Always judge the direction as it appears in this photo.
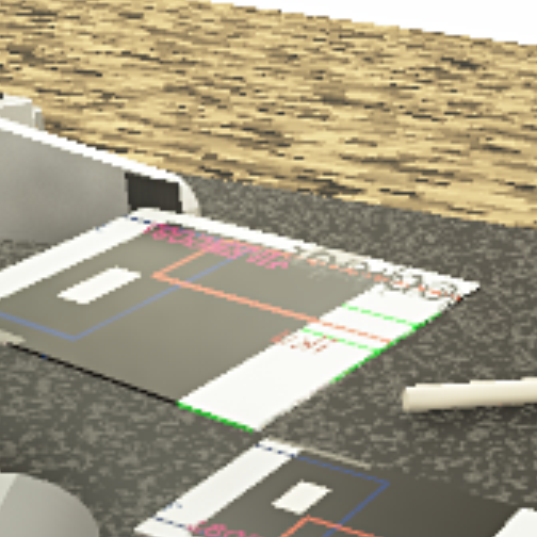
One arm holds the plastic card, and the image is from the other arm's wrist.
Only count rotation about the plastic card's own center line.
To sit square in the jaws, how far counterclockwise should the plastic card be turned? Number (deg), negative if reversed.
-9
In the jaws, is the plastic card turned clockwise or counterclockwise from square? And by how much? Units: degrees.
9° counterclockwise
